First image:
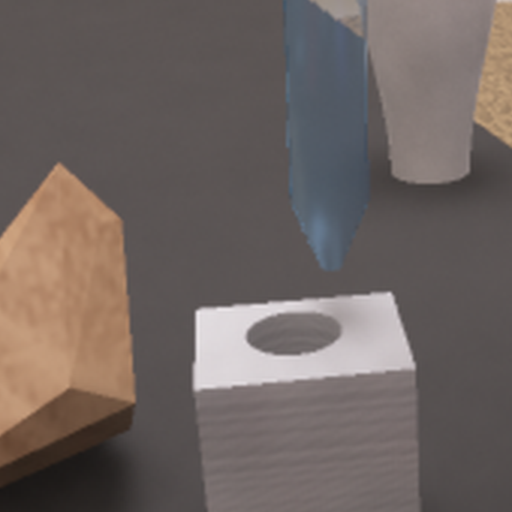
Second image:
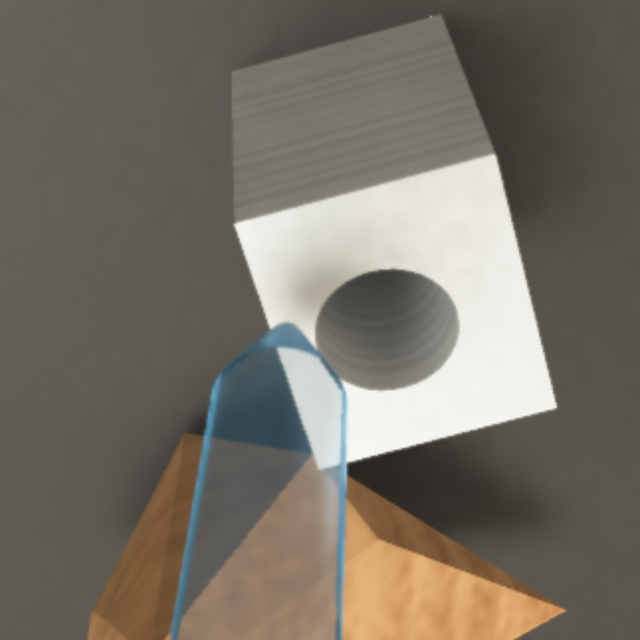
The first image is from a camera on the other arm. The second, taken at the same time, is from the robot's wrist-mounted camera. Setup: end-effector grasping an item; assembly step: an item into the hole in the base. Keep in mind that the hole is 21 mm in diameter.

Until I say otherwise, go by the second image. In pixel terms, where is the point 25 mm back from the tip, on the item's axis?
(274, 453)
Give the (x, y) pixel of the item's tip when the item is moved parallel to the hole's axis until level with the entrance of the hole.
(283, 299)
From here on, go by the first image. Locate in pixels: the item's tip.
(331, 267)
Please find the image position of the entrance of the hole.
(293, 332)
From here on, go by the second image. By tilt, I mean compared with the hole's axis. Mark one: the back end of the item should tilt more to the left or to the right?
right
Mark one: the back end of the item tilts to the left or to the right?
left
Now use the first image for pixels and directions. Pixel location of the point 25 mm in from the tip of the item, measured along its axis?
(328, 159)
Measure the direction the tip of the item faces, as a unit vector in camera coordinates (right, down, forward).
[0.00, 0.95, 0.30]
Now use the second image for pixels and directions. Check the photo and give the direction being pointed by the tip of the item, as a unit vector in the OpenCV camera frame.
[0.02, -0.41, 0.91]
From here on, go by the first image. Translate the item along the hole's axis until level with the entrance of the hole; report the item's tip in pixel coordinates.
(333, 303)
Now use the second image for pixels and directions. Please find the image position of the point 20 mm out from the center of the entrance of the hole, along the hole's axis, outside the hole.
(403, 418)
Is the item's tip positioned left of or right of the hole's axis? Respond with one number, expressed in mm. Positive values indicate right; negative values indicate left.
-14.1
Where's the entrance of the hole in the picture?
(387, 331)
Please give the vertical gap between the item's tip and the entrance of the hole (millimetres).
8.9
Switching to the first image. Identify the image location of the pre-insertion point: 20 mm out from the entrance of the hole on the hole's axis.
(287, 247)
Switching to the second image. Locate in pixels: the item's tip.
(286, 335)
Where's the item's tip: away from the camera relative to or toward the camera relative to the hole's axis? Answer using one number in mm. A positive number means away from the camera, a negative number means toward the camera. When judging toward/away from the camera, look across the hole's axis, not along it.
-7.7
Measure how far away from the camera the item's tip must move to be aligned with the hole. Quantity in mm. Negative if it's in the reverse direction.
7.7
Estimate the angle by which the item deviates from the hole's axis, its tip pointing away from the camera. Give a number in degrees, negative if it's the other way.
1.4
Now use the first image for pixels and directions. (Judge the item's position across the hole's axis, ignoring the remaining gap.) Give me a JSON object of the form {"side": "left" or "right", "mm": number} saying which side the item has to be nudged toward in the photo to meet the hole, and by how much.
{"side": "left", "mm": 9.1}
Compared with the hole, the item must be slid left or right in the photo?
Left
